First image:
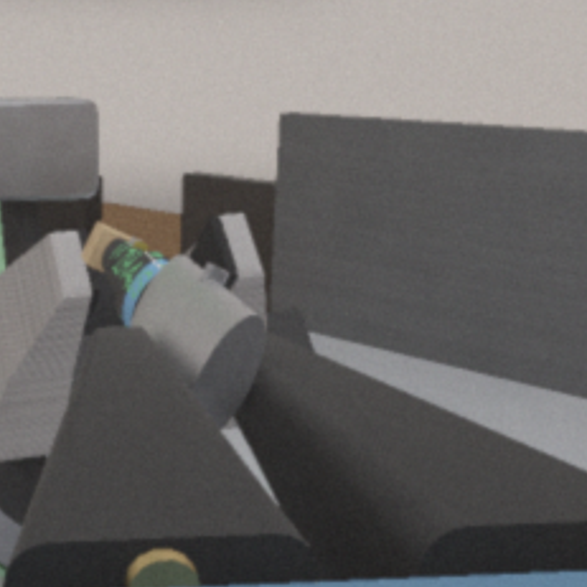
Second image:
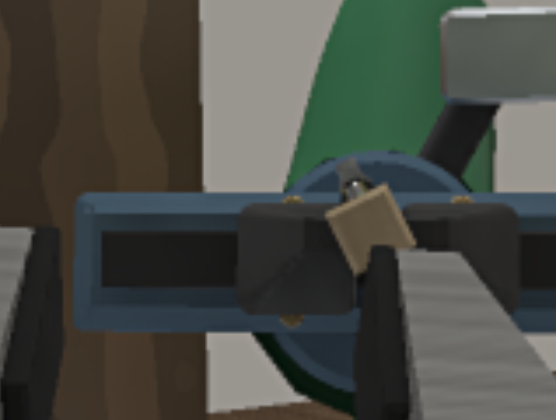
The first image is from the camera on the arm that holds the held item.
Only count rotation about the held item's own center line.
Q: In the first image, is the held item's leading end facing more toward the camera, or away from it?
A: away

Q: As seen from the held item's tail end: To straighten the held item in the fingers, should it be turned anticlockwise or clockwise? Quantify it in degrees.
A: 26° anticlockwise

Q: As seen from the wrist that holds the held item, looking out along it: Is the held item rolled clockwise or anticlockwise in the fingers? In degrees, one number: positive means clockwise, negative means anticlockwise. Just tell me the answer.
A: 26
